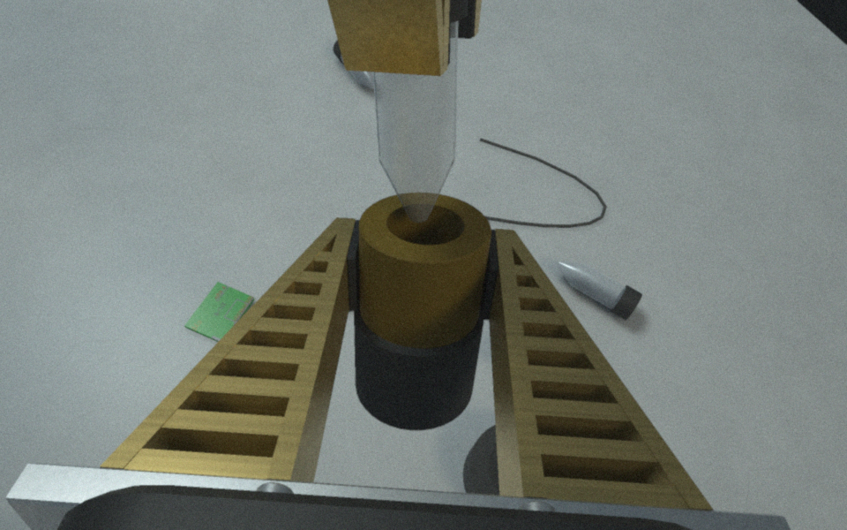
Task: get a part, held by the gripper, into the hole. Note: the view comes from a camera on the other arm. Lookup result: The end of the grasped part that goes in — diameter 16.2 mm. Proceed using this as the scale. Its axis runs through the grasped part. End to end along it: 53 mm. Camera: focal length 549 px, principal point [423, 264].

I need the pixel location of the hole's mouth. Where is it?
[425, 223]
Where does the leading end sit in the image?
[418, 217]
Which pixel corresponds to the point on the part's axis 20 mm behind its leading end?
[416, 132]
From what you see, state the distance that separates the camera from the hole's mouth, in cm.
12.3 cm
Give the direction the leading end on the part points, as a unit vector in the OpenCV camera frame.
[0.02, 0.82, 0.57]
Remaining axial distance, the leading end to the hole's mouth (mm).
0.3 mm
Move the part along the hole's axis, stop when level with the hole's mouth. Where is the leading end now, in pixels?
[418, 219]
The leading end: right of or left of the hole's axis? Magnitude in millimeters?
1.6 mm left
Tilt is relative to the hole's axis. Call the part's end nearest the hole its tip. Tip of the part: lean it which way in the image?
Left
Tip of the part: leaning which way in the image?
Right
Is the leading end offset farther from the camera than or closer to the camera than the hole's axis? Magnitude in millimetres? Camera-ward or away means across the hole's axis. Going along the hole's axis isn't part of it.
1.6 mm farther
